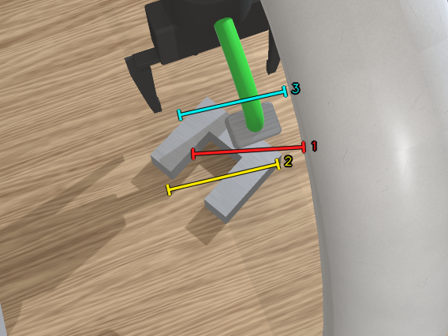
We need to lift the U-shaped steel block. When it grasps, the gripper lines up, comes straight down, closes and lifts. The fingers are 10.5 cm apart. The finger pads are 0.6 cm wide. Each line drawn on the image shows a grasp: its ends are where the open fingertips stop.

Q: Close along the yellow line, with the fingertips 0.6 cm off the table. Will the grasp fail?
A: Yes
